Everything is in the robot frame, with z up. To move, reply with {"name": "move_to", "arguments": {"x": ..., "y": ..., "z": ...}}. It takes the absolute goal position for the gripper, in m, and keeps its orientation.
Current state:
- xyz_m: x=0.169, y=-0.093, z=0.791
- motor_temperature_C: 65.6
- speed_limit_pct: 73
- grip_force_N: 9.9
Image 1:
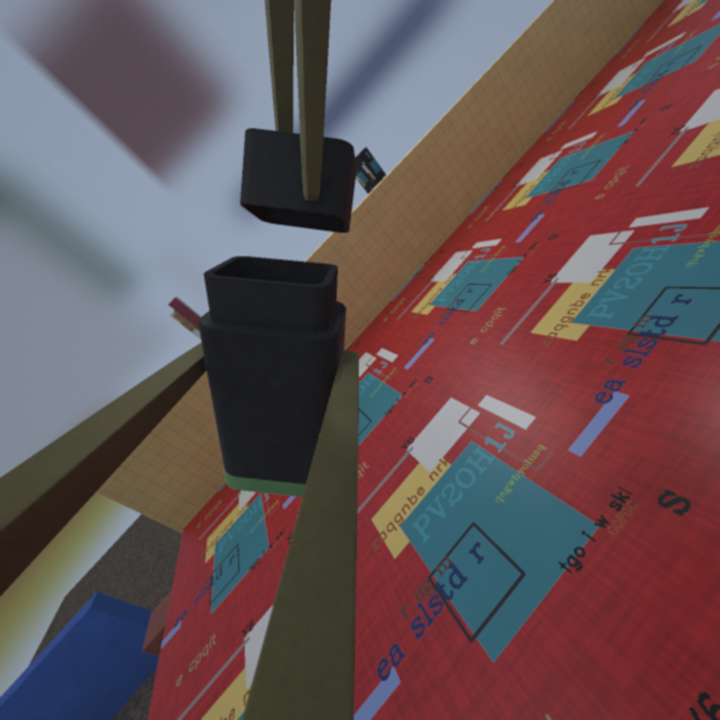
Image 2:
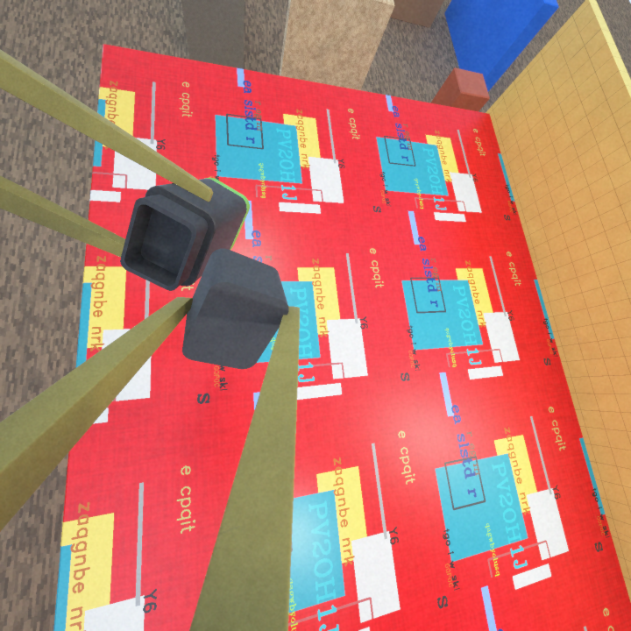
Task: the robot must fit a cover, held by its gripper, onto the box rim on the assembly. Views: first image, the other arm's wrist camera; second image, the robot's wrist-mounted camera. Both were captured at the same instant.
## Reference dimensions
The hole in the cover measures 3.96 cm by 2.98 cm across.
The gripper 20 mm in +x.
{"name": "move_to", "arguments": {"x": 0.189, "y": -0.093, "z": 0.791}}
